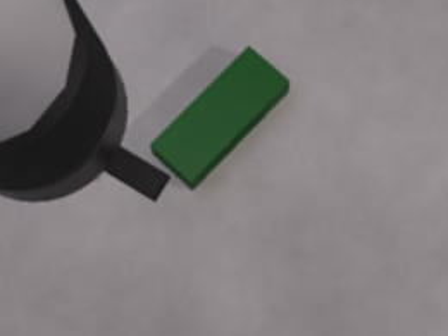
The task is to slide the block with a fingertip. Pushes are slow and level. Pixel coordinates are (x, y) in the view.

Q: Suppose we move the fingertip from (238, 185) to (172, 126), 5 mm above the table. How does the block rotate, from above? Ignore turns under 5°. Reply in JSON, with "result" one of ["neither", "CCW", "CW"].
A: {"result": "CW"}
